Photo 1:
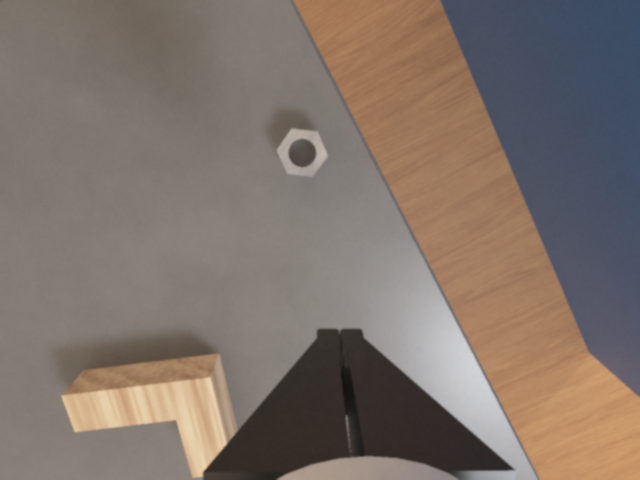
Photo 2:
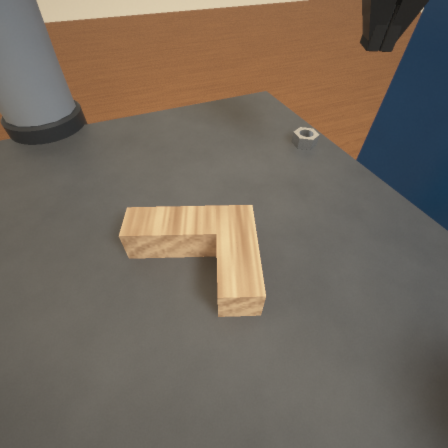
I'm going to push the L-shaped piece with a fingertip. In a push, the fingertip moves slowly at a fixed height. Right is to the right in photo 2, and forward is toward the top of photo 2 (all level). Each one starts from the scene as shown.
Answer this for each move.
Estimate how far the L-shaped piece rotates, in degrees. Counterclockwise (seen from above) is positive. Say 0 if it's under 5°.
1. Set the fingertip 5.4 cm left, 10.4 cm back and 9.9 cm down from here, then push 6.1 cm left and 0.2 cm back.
-13
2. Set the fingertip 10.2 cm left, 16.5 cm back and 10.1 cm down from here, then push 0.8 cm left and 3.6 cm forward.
0
